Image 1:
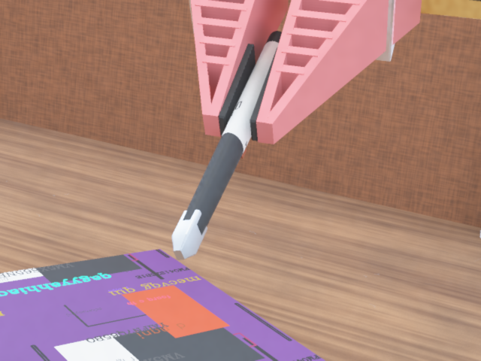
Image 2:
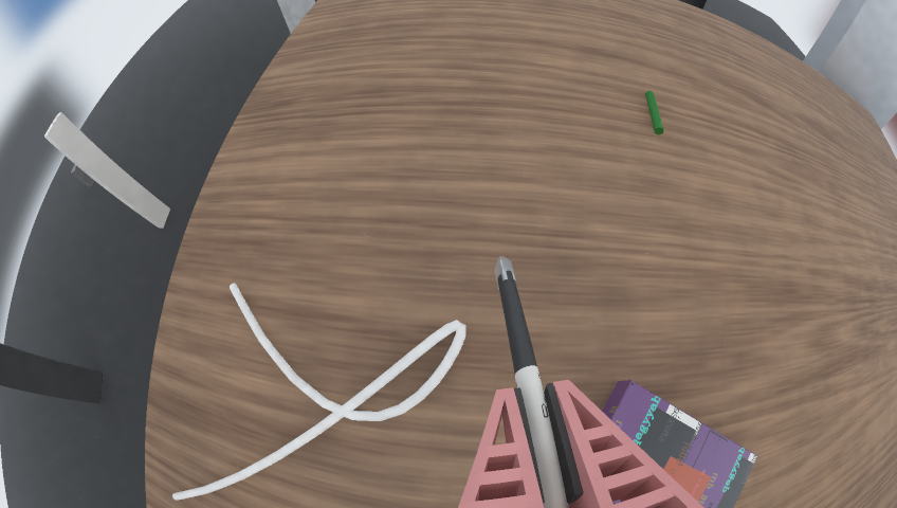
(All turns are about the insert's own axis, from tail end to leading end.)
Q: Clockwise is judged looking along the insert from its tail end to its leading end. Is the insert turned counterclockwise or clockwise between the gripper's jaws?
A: clockwise
